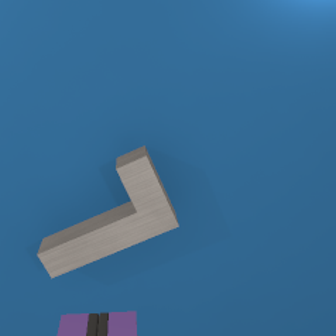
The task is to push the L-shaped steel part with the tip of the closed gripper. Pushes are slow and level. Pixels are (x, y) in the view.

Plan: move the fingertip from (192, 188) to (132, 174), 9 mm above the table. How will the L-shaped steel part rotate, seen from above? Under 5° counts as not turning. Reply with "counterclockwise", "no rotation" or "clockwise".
counterclockwise
